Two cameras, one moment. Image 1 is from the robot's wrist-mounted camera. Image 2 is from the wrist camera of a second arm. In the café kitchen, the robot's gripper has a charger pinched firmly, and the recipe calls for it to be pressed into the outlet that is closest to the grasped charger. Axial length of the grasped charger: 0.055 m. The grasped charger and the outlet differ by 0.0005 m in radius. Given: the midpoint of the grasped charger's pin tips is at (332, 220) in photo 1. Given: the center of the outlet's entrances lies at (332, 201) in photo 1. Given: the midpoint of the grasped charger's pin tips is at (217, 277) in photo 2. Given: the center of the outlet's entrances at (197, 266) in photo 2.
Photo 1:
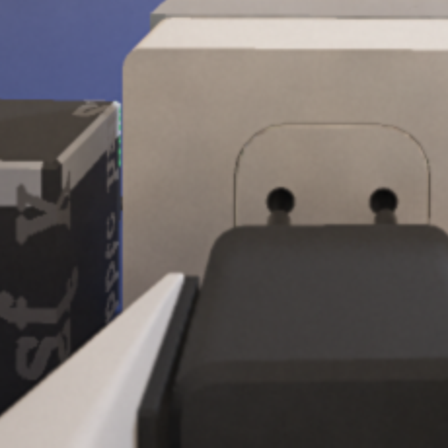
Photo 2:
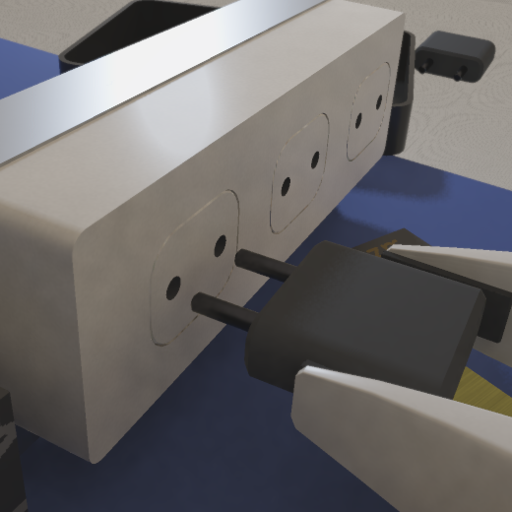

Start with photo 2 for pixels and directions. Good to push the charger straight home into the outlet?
Not yet. Shift the charger 1 mm up in the image and 1 mm toward the camera. Then guide it straight in.
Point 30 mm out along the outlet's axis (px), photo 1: (329, 285)
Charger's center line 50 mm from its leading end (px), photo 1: (338, 401)
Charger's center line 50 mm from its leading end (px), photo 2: (438, 355)
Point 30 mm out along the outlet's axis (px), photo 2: (320, 311)
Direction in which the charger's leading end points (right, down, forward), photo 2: [-0.90, -0.27, 0.33]
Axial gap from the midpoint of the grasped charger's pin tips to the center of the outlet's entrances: 5 mm
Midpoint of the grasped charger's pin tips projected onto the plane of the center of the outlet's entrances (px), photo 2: (198, 270)
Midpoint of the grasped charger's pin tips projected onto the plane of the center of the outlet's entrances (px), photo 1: (332, 208)
